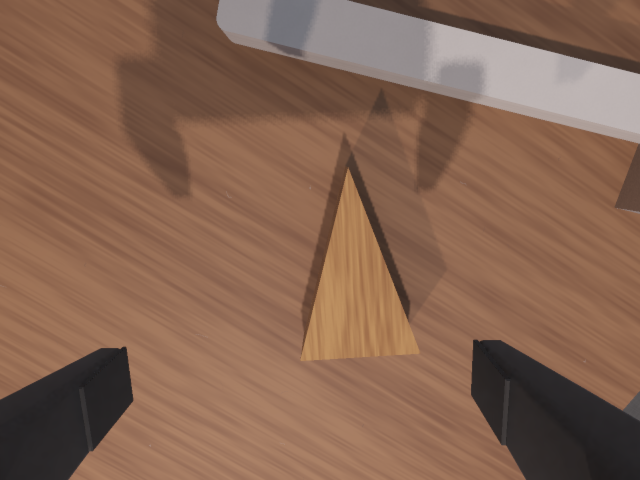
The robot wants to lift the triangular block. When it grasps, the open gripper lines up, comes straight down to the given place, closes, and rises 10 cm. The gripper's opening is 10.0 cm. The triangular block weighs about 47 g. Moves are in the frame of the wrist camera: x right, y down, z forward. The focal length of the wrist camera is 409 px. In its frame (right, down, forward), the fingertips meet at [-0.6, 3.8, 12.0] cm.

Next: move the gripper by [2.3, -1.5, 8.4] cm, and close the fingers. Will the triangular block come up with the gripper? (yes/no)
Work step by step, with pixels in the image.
Open fingertips: [253, 288] and [454, 283]
Their height above the table: 1.5 cm
Way in: clear.
The fingers overlap it by 1.7 cm from their tips.
Width at the pads: 4.2 cm
Once gripped, the pads press on it about 20° from head-on.
Weight: about 47 g
Center of mass: [354, 287], 0.0 cm horizontally from the middle of where it's gripped
The pads can hold that.
Answer: yes
